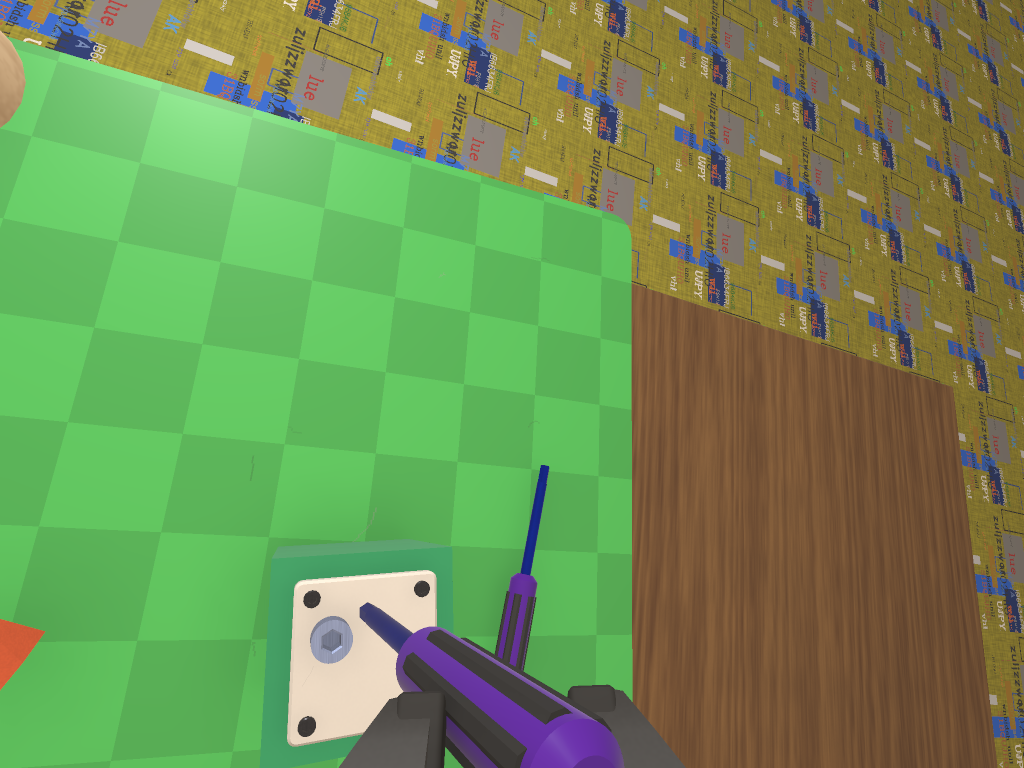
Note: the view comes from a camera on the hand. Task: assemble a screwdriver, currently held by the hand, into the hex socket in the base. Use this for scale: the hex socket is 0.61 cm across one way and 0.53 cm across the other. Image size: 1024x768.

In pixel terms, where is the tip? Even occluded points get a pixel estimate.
(367,611)

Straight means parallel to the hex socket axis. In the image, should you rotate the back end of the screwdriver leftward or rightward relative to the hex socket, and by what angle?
Leftward, 5°

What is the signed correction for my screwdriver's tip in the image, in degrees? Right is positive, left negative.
5°

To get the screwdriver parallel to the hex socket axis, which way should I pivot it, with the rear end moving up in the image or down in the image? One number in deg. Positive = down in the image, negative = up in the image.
-2

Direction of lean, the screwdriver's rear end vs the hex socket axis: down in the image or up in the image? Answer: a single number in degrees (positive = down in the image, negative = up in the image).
2

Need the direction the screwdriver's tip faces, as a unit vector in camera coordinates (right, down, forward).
[-0.45, 0.19, 0.87]

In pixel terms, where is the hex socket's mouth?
(332,641)

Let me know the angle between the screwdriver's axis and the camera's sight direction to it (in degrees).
16°

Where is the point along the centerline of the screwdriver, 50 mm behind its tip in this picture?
(412,649)

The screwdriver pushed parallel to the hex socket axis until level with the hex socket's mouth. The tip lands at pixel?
(366,610)

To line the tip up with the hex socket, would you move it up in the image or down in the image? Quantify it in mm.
Down, 8 mm

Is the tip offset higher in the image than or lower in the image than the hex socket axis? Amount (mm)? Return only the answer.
Higher, 8 mm

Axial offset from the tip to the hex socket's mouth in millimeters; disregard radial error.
Can't tell exactly from nearly end-on: about 0 to 13 mm. A look from the side would settle it.
